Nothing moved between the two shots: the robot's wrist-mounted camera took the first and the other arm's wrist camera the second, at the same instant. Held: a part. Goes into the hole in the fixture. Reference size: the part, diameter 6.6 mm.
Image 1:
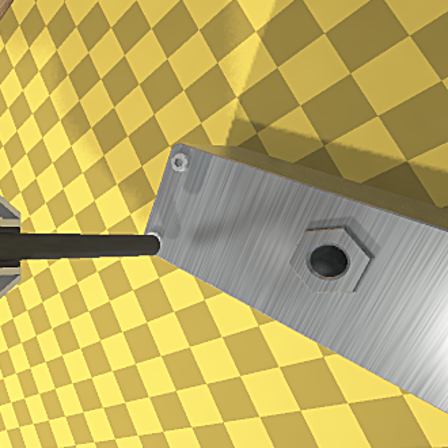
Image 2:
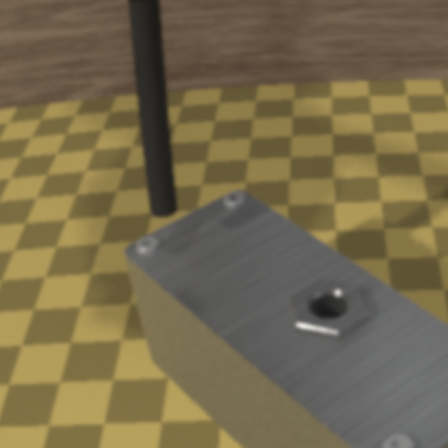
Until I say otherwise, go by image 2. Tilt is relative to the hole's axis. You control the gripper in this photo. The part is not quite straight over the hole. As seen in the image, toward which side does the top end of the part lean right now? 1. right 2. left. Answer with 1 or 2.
1
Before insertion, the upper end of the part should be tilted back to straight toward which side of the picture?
Left
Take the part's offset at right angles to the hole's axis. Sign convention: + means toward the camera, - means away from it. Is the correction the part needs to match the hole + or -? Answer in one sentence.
The correction is +.
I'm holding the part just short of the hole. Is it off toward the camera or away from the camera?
It's off away from the camera.
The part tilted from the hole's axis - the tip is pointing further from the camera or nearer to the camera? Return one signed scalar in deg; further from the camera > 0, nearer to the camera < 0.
-4.5
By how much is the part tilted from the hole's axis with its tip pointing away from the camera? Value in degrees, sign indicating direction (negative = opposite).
-4.5
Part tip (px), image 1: [151, 245]
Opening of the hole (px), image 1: [327, 261]
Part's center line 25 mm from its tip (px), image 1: [98, 245]
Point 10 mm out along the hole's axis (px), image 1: [312, 266]
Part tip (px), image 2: [163, 210]
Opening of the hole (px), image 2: [329, 304]
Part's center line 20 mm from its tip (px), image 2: [155, 133]
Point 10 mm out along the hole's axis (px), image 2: [327, 268]
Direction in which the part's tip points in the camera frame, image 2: [-0.05, 0.76, 0.65]
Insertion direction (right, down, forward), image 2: [-0.01, 0.70, 0.71]
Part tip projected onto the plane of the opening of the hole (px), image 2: [171, 248]
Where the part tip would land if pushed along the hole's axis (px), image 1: [171, 241]
